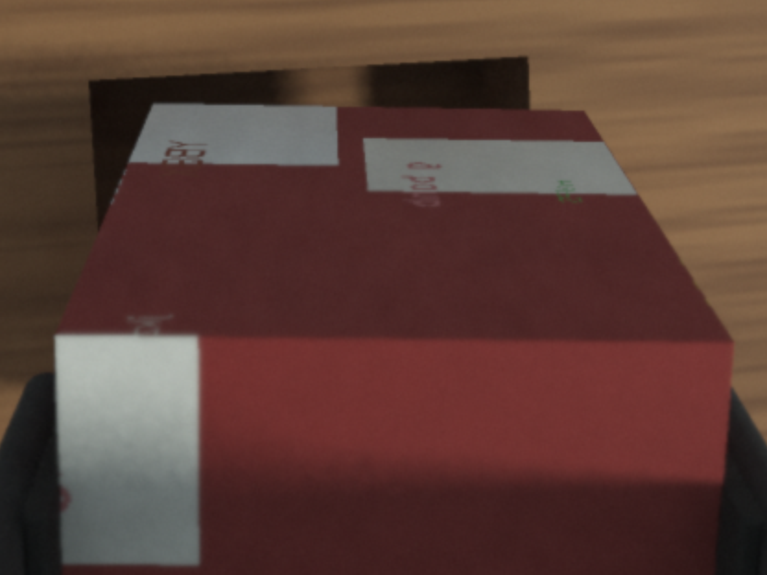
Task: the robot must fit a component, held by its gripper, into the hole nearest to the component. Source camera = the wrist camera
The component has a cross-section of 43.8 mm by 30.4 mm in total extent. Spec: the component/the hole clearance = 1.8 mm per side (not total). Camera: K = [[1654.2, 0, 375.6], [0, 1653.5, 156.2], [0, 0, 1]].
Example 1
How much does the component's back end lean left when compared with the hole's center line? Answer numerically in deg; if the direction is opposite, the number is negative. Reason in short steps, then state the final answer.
Leading end at (366, 249)
50 mm back along its center line: (383, 459)
If it were straight, that would be at (499, 348)
The difference has a component of 111.0 px left
At about 13.0 px/mm, that's 111.0 / 13.0 = 8.5 mm
Its back end leans asin(8.5 / 50) = 10° that way, so its leading end points right
Answer: 10

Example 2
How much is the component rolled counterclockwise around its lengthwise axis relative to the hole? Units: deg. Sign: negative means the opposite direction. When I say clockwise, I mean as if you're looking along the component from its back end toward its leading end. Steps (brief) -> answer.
Across its leading end, its midline runs from (155, 246) to (575, 251)
Matched to the hole, that would run from (155, 256) to (576, 241)
So it's rolled about 3° clockwise
Answer: -3

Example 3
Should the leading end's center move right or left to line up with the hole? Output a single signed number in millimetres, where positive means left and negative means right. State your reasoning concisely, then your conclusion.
Leading end at (366, 249), hole at (321, 226)
Gap along the axis ≈ 6.4 mm
Pushed straight in, it lands at (354, 240)
Its miss has a component of 32.8 px right
Scale that way ≈ 9.15 px/mm
Offset = 32.8 / 9.15 = 3.6 mm
Answer: 3.6

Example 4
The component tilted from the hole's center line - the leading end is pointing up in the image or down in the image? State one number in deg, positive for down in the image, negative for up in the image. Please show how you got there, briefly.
Leading end at (366, 249)
50 mm back along its center line: (383, 459)
If it were straight, that would be at (499, 348)
The difference has a component of 109.7 px down in the image
At about 13.11 px/mm, that's 109.7 / 13.11 = 8.4 mm
Its back end leans asin(8.4 / 50) = 10° that way, so its leading end points up in the image
Answer: -10

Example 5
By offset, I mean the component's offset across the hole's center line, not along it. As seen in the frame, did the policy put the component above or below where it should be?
Below

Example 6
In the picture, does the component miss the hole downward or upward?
It misses downward in the picture.
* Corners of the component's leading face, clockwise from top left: (153, 103), (583, 110), (567, 386), (157, 382)
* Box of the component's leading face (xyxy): [153, 103, 583, 386]
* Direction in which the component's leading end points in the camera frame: [-0.03, -0.26, 0.96]
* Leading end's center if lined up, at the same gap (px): (332, 234)
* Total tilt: 14°
